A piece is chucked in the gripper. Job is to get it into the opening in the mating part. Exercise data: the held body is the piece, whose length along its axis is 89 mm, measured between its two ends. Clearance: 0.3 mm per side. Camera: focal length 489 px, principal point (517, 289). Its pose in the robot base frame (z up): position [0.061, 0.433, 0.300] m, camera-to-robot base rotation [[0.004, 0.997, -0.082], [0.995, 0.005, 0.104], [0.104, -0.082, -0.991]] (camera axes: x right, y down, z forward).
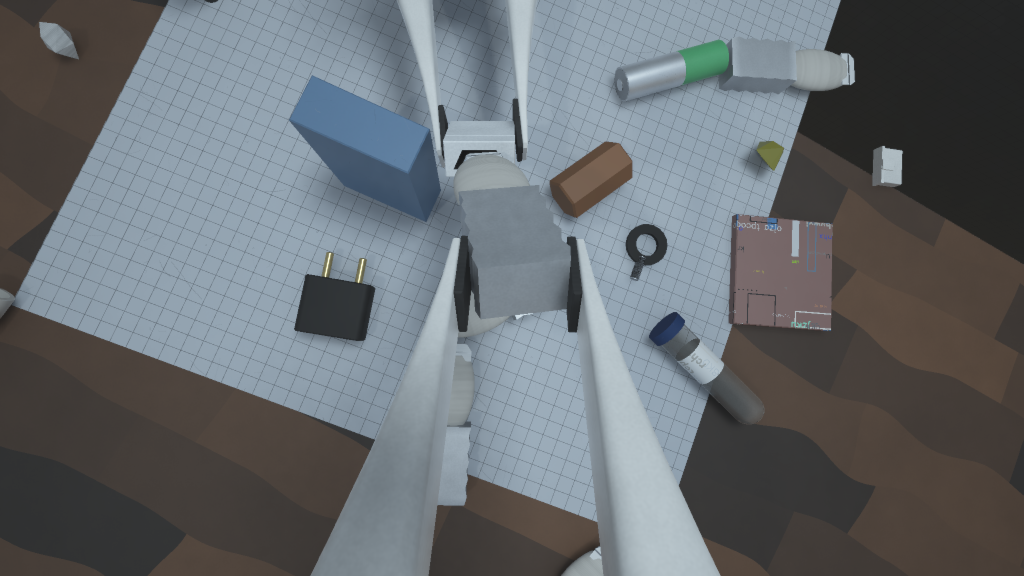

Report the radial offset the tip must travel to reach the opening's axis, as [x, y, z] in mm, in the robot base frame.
[0.9, -1.4, -0.8]

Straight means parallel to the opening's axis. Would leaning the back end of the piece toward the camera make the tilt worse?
No

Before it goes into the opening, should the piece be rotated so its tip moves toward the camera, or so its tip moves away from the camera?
It should be rotated so its tip moves away from the camera.

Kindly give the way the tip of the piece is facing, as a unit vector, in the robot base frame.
[-0.67, -0.10, -0.74]

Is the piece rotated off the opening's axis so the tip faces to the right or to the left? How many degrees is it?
10° left

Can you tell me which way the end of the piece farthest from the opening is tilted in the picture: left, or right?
Right

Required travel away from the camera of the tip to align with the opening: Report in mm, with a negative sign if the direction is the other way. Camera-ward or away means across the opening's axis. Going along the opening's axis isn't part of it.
1.4

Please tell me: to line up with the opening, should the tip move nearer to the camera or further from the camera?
further

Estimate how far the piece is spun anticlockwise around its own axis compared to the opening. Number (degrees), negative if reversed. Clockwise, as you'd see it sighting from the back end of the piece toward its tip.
0

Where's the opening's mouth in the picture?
(479, 159)

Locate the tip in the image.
(482, 159)

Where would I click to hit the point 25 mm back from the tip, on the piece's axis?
(491, 186)

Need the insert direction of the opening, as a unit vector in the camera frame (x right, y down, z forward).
[-0.01, -0.55, 0.84]

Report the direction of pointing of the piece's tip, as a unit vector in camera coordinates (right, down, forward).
[-0.18, -0.60, 0.78]

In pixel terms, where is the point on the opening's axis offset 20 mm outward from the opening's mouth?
(476, 176)

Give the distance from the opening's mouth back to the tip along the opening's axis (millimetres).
2.8

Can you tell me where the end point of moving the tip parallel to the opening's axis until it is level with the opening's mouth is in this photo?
(482, 157)
